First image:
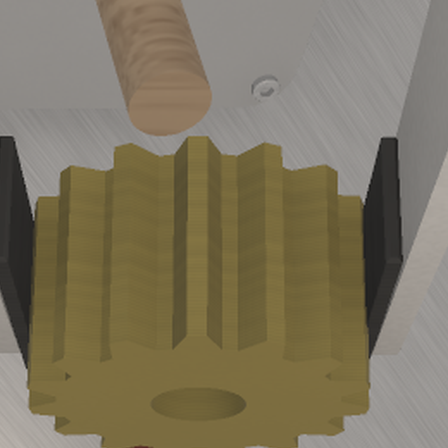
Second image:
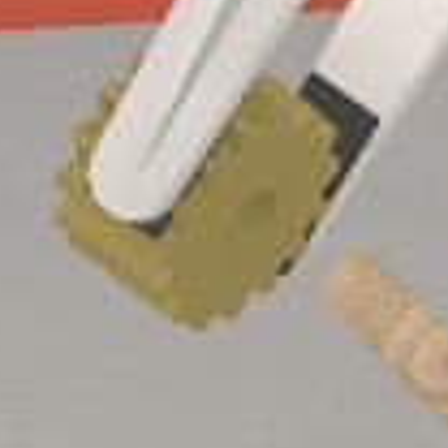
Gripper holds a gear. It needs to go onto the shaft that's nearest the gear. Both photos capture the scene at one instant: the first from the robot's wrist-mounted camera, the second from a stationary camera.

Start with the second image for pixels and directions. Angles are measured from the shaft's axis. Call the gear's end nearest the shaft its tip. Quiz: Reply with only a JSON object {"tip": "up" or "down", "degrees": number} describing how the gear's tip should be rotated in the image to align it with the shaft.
{"tip": "down", "degrees": 7.6}
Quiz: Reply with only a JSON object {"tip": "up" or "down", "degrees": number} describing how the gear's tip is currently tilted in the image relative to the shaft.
{"tip": "up", "degrees": 7.6}
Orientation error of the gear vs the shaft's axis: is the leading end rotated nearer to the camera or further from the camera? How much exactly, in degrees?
15.9° nearer
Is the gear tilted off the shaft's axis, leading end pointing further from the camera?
no
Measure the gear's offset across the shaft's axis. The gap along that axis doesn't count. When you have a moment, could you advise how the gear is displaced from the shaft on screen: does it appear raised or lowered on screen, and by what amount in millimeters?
Lowered, 4 mm
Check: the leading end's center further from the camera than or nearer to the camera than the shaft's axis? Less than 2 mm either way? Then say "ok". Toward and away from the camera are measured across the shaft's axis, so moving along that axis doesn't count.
ok
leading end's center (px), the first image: (199, 226)
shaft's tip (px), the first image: (170, 104)
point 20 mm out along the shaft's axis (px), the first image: (208, 227)
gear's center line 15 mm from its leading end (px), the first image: (198, 339)
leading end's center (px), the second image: (251, 221)
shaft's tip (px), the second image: (342, 272)
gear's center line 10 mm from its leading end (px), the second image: (205, 187)
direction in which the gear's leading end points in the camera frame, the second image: [0.76, 0.58, -0.29]
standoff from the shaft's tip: 0.016 m
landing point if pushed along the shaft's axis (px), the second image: (323, 293)
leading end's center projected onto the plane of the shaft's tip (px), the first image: (170, 130)
